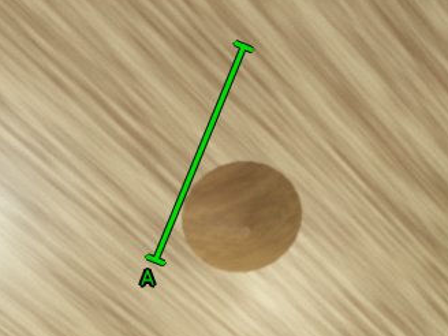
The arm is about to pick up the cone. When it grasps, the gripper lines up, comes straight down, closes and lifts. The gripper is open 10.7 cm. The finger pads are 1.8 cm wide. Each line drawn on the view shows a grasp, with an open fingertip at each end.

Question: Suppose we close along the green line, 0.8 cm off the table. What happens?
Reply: The fingers miss it, and close on air.
